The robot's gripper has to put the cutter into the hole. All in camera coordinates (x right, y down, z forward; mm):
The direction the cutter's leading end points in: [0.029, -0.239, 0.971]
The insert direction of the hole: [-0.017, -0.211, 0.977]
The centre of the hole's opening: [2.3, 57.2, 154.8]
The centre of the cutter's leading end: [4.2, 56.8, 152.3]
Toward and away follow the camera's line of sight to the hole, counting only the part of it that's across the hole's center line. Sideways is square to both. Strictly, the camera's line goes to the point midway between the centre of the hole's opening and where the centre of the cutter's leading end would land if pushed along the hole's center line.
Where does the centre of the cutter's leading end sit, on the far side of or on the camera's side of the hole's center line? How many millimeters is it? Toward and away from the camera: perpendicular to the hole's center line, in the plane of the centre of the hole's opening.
Camera's side, 0.8 mm
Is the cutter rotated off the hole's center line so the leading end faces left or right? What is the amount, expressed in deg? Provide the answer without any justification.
Right, 3°
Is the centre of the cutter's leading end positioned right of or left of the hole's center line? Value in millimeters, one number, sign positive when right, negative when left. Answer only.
1.9
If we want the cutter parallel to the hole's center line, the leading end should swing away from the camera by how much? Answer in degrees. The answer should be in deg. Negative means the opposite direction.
2
